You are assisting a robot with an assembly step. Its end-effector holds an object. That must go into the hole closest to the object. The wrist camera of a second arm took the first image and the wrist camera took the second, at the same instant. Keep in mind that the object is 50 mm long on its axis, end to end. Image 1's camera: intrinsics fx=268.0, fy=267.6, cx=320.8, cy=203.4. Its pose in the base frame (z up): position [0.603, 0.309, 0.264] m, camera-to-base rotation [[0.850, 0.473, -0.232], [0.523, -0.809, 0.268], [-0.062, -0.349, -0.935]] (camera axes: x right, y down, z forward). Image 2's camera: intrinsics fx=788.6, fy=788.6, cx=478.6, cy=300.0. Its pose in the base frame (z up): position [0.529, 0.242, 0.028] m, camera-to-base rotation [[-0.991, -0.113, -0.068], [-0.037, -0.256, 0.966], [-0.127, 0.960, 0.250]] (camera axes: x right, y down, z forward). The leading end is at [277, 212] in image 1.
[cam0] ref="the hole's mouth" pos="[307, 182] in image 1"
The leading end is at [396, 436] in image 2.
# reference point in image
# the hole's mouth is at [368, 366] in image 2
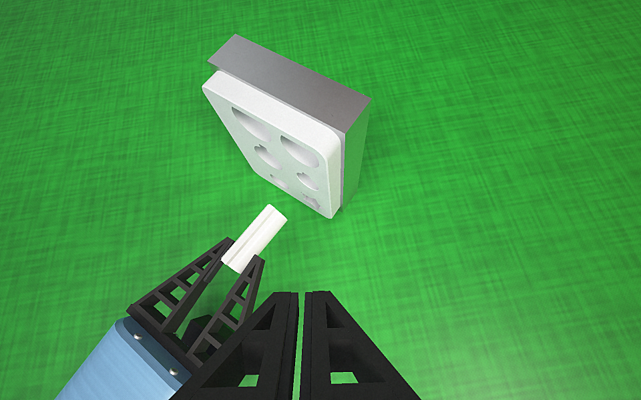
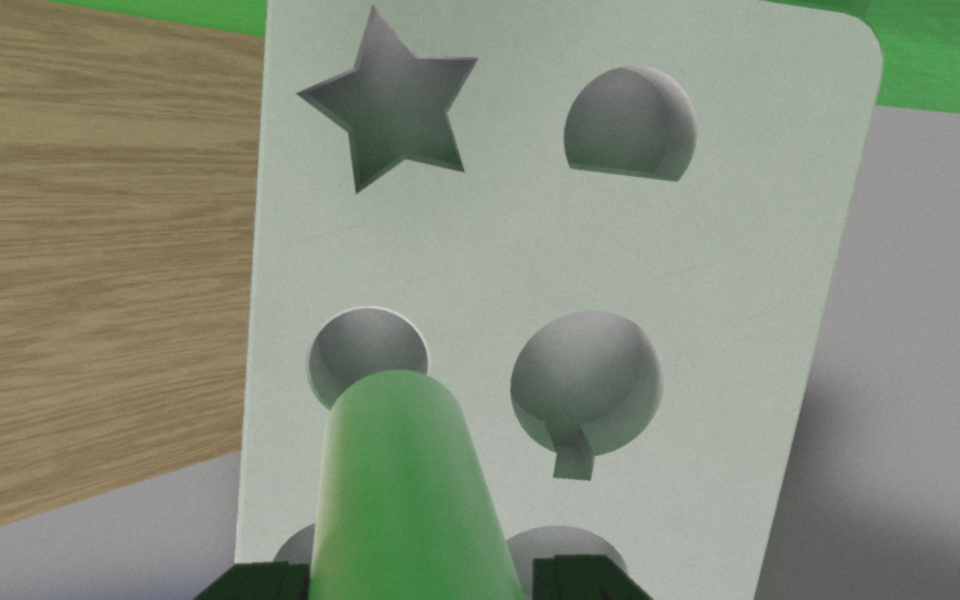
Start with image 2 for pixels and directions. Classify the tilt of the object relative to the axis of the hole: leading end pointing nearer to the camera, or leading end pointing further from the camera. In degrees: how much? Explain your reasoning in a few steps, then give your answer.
Leading end at [396, 436]
30 mm back along its center line: [411, 564]
If it were straight, that would be at [391, 567]
The difference has a component of 4.1 px nearer to the camera
At about 9.0 px/mm, that's 4.1 / 9.0 = 0.5 mm
Its rear end leans asin(0.5 / 30) = 1° that way, so its leading end points further from the camera
Answer: 1° further
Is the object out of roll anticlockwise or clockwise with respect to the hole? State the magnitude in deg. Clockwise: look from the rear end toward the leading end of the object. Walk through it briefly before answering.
Across its leading end, its midline runs from [324, 441] to [466, 431]
Matched to the hole, that would run from [325, 432] to [465, 440]
So it's rolled about 8° anticlockwise
Answer: 8° anticlockwise
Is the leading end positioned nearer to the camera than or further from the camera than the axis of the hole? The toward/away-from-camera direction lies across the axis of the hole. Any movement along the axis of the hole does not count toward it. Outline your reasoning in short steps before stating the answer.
Image 2: leading end at [396, 436], hole at [368, 366]
Image 1: leading end at [277, 212], hole at [307, 182]
Let g be the gap along the axis, d the offset away from image 2's camera, and s the offset to the right in image 2
s ≈ 5.1 mm
In image 2 it looks 8.9 mm out along the axis: 0.34 g + 0.94 d - 0.05 s = 8.9
In image 1 it looks 32.0 mm out along the axis: 0.96 g - 0.27 d + 0.1 s = 32.0
Solving: g = 32.3 mm, d = -1.9 mm
Answer: nearer
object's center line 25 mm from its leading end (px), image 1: [255, 238]
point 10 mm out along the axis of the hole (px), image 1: [299, 191]
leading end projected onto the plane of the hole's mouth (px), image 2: [399, 357]
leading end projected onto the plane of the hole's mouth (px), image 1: [302, 179]
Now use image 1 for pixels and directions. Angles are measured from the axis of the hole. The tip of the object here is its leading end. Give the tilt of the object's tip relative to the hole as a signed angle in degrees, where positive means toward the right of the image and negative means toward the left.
+3°
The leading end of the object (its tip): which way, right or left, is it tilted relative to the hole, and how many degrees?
Right, 3°
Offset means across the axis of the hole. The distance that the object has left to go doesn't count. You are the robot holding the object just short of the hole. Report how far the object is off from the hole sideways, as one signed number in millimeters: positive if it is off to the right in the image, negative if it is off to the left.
-4.0 mm
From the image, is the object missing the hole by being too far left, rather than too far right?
Yes
